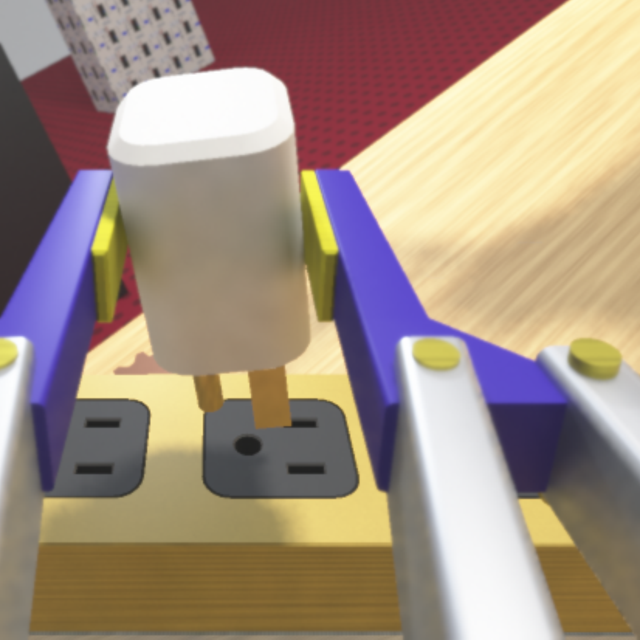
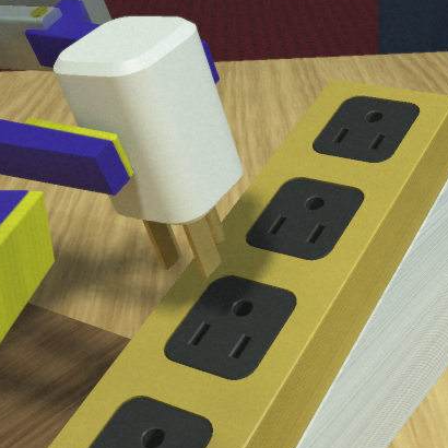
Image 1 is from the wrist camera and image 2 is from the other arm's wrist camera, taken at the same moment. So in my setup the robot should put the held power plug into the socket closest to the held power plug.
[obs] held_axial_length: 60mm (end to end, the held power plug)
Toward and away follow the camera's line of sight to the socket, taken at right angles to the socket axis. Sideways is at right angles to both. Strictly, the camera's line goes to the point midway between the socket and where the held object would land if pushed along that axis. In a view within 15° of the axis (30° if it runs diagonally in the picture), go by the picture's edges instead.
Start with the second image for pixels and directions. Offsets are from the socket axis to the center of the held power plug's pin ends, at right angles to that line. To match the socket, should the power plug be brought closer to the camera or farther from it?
Closer
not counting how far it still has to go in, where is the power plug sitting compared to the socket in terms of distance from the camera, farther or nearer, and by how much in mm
farther, 10.2 mm
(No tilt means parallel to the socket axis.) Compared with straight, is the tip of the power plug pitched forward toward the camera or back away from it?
The tip is pitched forward toward the camera.
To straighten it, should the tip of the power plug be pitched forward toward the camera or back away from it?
The tip should be pitched back away from the camera.
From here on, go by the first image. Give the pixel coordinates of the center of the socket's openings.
(277, 444)
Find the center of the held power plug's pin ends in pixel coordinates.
(243, 401)
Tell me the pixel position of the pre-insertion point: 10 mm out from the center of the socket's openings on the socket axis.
(278, 405)
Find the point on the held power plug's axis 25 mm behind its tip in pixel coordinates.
(226, 293)
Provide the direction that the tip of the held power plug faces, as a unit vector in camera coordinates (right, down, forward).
[0.13, 0.86, 0.49]
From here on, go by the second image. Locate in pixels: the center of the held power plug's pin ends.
(204, 254)
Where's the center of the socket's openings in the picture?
(230, 324)
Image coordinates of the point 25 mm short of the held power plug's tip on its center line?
(173, 172)
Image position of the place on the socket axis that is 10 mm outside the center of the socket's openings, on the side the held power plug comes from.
(219, 299)
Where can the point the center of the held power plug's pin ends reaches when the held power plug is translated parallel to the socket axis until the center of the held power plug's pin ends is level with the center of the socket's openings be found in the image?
(223, 297)
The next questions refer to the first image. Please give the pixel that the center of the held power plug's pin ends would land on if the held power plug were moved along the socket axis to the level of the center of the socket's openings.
(241, 471)
